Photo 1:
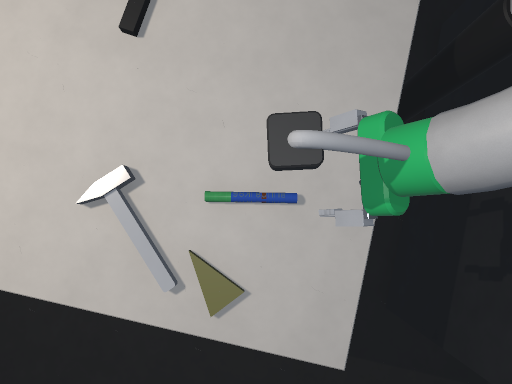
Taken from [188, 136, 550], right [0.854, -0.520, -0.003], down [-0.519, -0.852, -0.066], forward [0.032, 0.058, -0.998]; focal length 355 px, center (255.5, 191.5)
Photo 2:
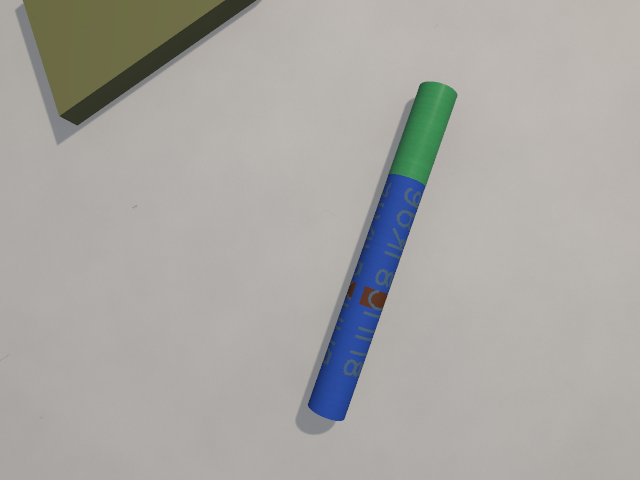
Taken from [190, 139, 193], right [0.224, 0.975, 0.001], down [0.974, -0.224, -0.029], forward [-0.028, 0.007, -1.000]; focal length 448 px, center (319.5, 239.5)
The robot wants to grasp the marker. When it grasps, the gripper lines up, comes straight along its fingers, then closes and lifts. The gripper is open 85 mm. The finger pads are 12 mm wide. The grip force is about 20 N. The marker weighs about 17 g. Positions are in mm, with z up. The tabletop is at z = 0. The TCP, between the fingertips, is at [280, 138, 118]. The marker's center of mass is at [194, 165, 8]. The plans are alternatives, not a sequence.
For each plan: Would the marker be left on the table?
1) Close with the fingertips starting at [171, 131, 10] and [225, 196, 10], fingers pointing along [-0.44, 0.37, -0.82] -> No
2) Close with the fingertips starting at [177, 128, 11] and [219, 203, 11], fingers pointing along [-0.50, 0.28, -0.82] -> No
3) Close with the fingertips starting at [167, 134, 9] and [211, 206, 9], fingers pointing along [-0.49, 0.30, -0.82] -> No
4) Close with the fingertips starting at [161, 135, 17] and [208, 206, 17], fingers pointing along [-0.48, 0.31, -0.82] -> Yes
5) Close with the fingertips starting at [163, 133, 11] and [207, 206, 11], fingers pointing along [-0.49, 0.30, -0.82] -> No
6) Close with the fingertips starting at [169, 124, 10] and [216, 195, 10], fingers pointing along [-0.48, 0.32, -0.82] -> No
